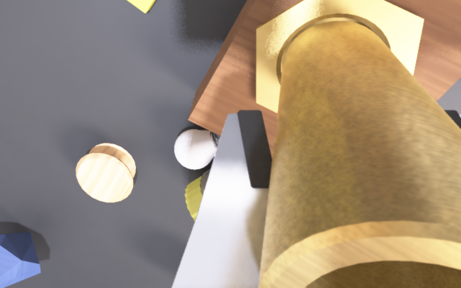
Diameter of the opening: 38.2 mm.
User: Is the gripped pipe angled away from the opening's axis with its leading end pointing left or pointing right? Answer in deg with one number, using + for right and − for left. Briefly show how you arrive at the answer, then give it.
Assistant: Leading end at (332, 67)
50 mm back along its center line: (349, 123)
If it were straight, that would be at (374, 132)
The difference has a component of 26.3 px left
At about 4.06 px/mm, that's 26.3 / 4.06 = 6.5 mm
Its rear end leans asin(6.5 / 50) = 7° that way, so its leading end points right
Final answer: +7
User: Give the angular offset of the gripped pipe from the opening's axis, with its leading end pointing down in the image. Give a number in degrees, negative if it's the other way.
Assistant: +2
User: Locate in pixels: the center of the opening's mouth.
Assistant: (331, 65)
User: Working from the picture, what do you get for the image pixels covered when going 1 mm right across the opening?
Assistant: 2.7
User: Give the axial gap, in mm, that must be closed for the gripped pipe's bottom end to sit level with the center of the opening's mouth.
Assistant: 2.7 mm
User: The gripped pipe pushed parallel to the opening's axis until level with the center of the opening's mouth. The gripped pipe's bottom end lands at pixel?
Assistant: (331, 65)
